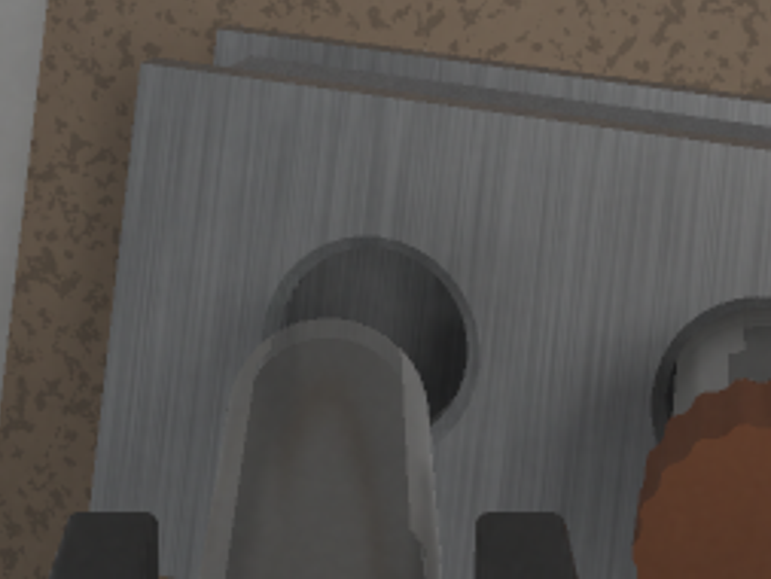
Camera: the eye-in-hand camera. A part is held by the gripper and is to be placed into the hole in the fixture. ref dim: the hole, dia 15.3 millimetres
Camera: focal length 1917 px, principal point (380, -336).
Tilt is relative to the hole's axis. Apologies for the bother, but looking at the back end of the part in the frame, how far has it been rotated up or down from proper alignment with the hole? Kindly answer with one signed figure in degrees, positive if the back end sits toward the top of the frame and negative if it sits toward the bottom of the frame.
-5°
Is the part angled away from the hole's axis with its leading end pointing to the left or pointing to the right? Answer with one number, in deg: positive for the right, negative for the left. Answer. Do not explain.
-11
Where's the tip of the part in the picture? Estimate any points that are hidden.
(328, 412)
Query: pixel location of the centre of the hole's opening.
(369, 349)
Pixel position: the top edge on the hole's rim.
(369, 250)
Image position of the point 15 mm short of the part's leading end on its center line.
(324, 509)
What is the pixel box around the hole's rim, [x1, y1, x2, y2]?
[275, 250, 465, 448]
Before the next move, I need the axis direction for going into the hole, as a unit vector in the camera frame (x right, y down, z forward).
[0.17, 0.07, 0.98]
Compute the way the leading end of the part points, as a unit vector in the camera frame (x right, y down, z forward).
[-0.01, -0.02, 1.00]
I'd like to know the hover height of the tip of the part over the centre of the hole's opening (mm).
16
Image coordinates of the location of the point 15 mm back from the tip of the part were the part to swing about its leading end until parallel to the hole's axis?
(280, 485)
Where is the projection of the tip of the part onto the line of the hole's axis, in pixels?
(328, 412)
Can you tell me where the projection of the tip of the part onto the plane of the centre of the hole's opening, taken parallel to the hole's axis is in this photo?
(369, 348)
